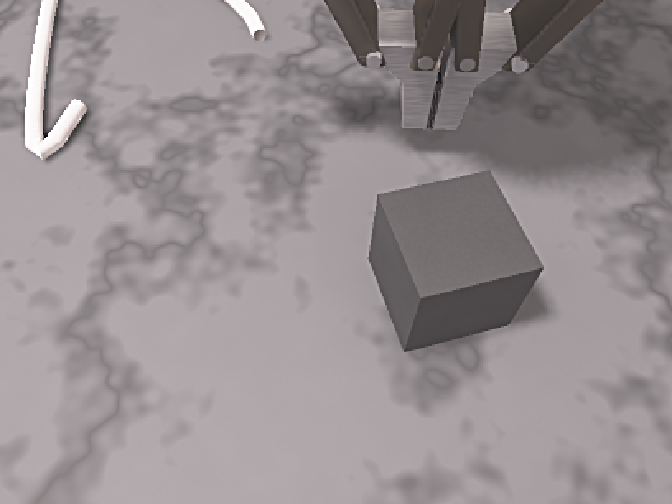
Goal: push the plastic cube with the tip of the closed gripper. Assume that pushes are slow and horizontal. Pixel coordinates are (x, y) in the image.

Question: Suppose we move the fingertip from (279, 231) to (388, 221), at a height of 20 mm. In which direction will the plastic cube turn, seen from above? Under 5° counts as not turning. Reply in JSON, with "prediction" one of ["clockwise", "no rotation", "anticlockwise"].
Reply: {"prediction": "clockwise"}
